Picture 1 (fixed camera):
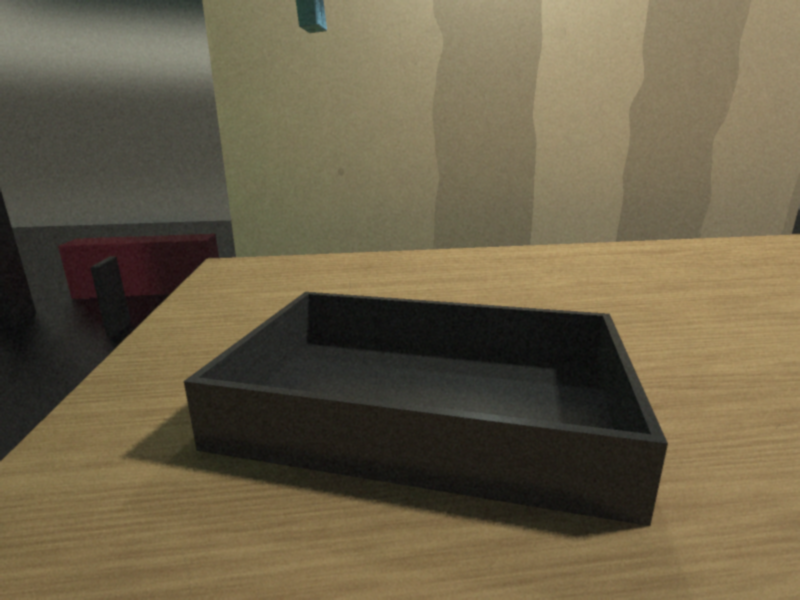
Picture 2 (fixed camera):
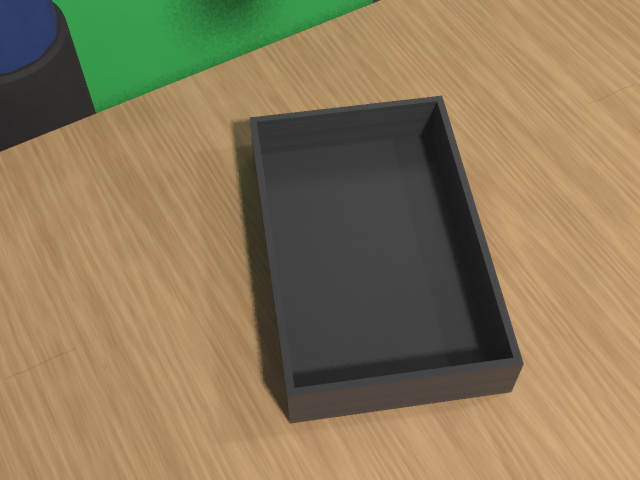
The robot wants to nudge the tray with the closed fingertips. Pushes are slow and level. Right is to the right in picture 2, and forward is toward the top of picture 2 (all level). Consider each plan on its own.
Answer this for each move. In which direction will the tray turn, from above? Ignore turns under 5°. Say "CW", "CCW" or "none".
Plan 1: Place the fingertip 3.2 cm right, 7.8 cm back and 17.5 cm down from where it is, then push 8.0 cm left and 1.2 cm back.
none
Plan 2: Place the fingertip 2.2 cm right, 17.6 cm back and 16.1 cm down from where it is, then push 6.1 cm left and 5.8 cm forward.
CW
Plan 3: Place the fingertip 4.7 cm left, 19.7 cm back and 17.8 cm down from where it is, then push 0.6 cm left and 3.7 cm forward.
none
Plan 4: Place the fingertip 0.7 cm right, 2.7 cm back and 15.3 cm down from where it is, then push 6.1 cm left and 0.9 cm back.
CCW
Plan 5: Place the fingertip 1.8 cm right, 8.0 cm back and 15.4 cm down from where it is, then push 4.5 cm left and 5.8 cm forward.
CCW
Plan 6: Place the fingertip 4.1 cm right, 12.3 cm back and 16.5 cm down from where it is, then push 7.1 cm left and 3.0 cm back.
CW
